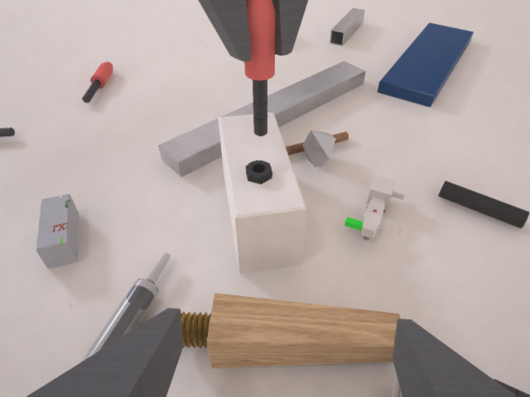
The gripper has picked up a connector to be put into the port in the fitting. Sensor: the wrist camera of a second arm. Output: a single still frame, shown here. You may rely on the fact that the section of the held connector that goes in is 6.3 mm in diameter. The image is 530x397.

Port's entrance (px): [258, 168]
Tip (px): [260, 133]
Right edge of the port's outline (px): [265, 168]
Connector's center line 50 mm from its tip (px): [259, 23]
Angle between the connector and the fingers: 18.9 degrees

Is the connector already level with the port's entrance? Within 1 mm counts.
No
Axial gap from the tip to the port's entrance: 25 mm
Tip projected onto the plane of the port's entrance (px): [261, 174]

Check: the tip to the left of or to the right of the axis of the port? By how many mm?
Right, 1 mm

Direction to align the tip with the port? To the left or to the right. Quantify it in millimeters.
Left, 1 mm

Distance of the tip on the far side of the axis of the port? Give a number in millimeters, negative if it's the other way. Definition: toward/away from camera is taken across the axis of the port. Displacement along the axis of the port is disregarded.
-5

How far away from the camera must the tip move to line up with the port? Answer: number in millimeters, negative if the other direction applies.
5
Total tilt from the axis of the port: 0.0 degrees
